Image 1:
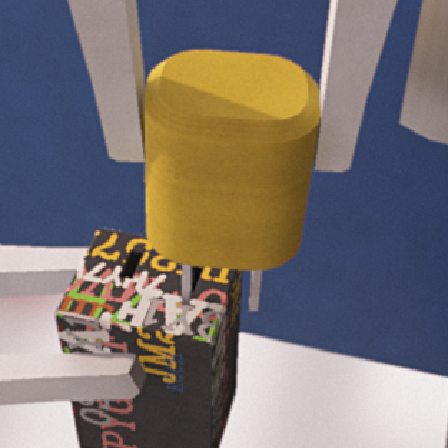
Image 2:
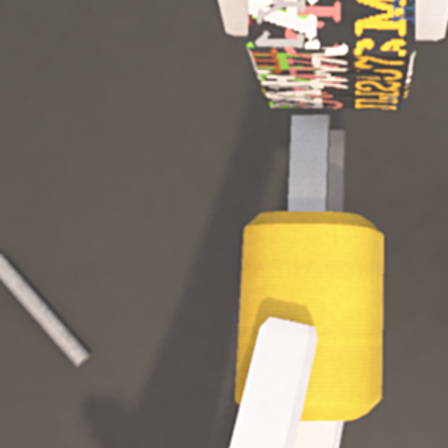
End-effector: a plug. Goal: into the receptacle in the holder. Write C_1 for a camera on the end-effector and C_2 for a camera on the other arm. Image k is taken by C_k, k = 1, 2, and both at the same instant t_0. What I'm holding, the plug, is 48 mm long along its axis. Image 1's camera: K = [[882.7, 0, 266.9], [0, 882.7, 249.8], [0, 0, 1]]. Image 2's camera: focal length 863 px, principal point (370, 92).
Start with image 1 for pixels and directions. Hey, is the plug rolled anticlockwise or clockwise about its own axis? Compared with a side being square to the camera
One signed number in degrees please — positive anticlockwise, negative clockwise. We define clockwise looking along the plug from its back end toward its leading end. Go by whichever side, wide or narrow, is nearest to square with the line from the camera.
-1

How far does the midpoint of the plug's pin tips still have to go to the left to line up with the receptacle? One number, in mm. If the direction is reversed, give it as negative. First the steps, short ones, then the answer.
Leading end at (220, 296), receptacle at (162, 270)
Gap along the axis ≈ 2.8 mm
Pushed straight in, it lands at (220, 306)
Its miss has a component of 57.3 px to the right
Scale that way ≈ 5.14 px/mm
Offset = 57.3 / 5.14 = 11.1 mm
Answer: 11.1

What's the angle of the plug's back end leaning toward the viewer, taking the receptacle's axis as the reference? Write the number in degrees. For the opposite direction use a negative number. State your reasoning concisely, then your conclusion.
If it were straight, the plug would be seen about 42° from end-on
It's seen about 42° from end-on
Its back end leans 42 - 42 = 0°
Answer: 0

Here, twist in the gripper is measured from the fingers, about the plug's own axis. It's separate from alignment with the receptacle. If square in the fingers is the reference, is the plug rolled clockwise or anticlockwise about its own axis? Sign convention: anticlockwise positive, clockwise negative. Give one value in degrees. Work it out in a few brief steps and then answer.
Across its leading end, its midline runs from (183, 294) to (257, 299)
Square in the fingers, that would run from (183, 294) to (257, 299)
So it's rolled about 0°
Answer: 0

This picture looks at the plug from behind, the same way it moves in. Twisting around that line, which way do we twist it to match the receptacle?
Clockwise.

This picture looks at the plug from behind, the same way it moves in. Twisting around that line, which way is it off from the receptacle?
Counterclockwise.

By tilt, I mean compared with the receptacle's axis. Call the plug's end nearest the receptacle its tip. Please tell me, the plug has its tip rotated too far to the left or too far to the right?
Too far to the left.

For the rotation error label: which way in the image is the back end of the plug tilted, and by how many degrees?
Right, 2°

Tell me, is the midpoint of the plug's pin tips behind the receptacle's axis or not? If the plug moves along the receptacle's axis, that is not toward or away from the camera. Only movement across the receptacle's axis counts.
no

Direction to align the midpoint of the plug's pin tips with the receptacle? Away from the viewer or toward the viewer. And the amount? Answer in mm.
9.9 mm away

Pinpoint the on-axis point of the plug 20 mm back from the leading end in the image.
(225, 220)

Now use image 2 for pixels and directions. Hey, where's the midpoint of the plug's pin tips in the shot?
(320, 122)

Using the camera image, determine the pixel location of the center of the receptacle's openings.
(355, 86)

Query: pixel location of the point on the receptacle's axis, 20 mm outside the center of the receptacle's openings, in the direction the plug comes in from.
(352, 208)

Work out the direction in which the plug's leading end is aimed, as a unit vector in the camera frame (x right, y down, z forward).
[0.02, -0.97, 0.26]

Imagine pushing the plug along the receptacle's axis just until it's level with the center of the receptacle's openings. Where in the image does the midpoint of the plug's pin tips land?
(320, 107)
